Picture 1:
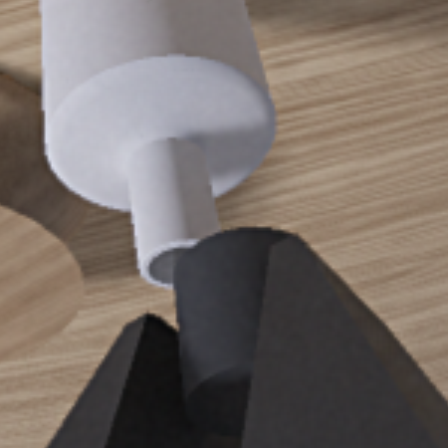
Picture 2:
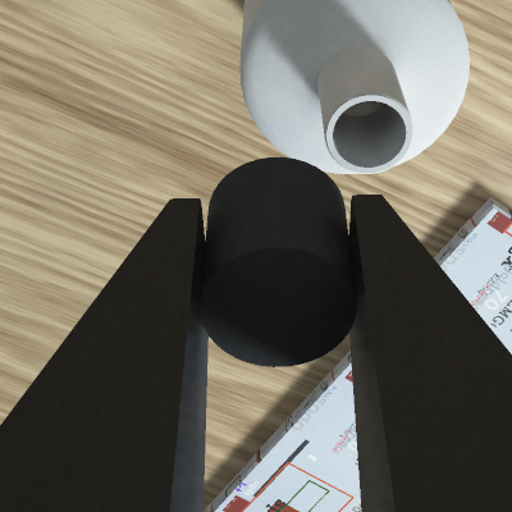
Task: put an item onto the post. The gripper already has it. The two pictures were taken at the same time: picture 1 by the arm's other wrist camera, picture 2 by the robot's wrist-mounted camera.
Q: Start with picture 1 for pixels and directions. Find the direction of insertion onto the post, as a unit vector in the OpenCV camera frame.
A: [-0.18, -0.66, 0.73]
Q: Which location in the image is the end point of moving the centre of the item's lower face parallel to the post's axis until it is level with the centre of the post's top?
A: x=230, y=206
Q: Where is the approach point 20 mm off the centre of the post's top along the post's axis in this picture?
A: x=205, y=389
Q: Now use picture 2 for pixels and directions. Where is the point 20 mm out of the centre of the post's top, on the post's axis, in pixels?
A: x=385, y=204
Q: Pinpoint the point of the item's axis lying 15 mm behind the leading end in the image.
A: x=278, y=287
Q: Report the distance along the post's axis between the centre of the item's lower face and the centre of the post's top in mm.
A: 10.4 mm
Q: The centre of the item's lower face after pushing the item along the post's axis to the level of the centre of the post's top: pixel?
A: x=276, y=177
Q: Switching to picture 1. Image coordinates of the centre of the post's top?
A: x=183, y=266
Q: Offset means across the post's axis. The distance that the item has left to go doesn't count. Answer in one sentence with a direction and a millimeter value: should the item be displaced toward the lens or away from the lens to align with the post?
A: It should be displaced 12.3 mm away from the lens.
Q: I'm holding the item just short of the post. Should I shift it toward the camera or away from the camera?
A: I should shift it away from the camera.
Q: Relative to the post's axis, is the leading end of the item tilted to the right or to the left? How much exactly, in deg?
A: right, 3°
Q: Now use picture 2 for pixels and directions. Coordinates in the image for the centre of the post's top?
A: x=369, y=134
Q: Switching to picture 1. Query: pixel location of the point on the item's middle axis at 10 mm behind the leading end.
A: x=255, y=336
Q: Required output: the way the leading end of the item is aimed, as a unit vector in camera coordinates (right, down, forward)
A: [-0.12, -0.60, 0.79]
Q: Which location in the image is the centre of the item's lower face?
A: x=244, y=271
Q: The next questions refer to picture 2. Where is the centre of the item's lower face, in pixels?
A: x=276, y=213
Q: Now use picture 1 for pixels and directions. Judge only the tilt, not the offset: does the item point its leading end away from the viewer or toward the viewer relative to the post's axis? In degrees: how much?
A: away, 5°
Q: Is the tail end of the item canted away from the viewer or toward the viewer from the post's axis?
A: toward
